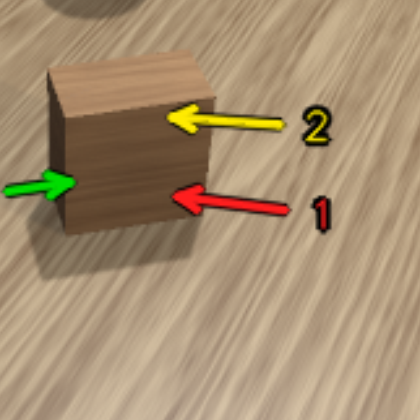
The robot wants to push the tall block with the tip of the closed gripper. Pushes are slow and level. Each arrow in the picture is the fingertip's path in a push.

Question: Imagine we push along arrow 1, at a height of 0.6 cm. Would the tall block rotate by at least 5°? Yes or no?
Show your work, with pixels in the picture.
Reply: The push goes from [284, 210] to [177, 196].
In the picture, it goes mostly left.
The center of mass is at [127, 143]. Projected to the push's height, it's at [125, 189].
The push's line passes through the center of mass.
Pushing left, through the center of mass, slides it with almost no turn.
Answer: No
